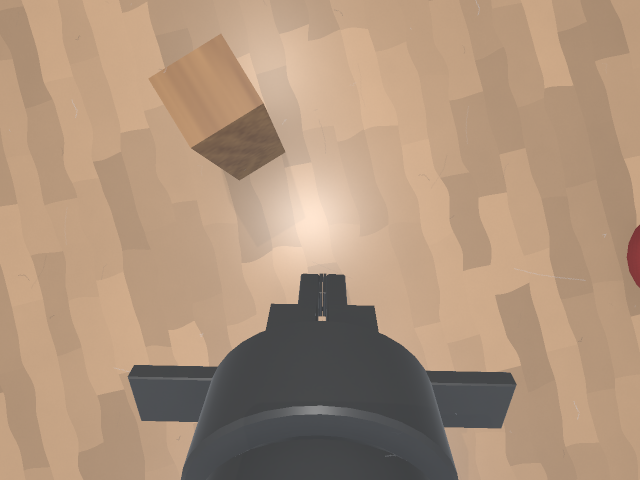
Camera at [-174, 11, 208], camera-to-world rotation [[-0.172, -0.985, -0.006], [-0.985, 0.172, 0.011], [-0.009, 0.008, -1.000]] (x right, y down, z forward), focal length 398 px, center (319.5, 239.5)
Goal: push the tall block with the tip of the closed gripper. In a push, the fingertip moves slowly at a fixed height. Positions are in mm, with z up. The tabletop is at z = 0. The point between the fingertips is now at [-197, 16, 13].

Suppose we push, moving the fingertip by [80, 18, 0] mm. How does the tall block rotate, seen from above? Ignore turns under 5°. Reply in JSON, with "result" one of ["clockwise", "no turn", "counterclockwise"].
{"result": "counterclockwise"}

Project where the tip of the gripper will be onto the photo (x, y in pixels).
[257, 129]

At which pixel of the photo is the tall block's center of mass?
[232, 123]

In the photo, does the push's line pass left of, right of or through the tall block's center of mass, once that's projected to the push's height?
Right of it

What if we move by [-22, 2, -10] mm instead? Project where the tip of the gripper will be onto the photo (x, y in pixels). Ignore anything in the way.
[327, 325]

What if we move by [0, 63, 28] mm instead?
[175, 318]
